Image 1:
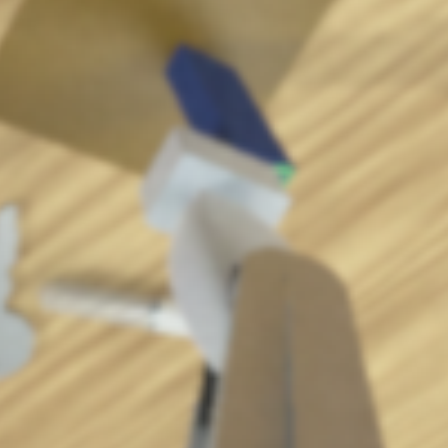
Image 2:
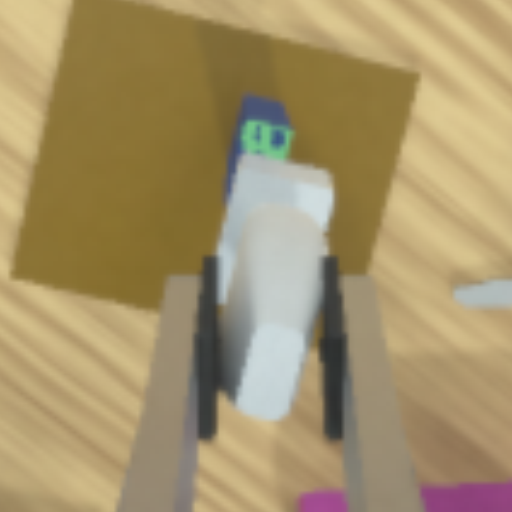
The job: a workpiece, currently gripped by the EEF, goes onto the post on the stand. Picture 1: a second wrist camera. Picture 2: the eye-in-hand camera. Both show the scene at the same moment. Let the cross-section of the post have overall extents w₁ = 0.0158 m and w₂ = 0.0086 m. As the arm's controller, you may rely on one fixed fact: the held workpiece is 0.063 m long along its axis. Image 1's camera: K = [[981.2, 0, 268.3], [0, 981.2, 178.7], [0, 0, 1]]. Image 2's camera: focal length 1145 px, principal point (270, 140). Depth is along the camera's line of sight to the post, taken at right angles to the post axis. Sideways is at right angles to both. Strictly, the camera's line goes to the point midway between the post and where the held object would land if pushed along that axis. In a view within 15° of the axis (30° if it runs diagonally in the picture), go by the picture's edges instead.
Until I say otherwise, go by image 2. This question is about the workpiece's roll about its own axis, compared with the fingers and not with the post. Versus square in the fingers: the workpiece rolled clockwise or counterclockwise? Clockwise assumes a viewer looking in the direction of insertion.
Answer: clockwise
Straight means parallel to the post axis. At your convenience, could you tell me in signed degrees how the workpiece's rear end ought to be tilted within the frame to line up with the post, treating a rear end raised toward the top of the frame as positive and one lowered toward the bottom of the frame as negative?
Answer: +5°
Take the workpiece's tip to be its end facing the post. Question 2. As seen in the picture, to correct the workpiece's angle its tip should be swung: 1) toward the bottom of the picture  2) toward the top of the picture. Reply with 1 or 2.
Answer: 1
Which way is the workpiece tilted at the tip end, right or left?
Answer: Right
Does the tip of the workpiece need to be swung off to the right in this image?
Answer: No.
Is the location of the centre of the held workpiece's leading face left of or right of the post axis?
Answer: right
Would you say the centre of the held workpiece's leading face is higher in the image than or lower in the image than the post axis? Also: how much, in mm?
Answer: 9.7 mm lower
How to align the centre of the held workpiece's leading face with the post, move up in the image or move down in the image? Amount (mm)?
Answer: 9.7 mm up
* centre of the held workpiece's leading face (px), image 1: (208, 179)
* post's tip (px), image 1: (255, 173)
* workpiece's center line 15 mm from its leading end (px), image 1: (220, 217)
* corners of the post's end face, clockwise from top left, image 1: (233, 142), (297, 169), (275, 202), (211, 177)
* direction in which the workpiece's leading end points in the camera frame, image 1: [-0.21, -0.47, 0.86]
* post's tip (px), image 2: (258, 168)
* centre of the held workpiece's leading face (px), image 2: (270, 224)
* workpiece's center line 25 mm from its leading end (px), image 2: (270, 270)
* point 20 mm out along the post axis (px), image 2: (260, 187)
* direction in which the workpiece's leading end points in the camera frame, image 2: [0.00, -0.21, 0.98]
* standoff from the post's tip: 1.2 mm
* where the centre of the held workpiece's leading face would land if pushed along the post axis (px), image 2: (270, 222)
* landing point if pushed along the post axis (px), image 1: (206, 176)
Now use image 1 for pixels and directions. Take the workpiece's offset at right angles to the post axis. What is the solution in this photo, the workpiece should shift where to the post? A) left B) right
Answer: B
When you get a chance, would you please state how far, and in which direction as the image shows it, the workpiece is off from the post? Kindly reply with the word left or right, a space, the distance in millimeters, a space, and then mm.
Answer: left 8.9 mm
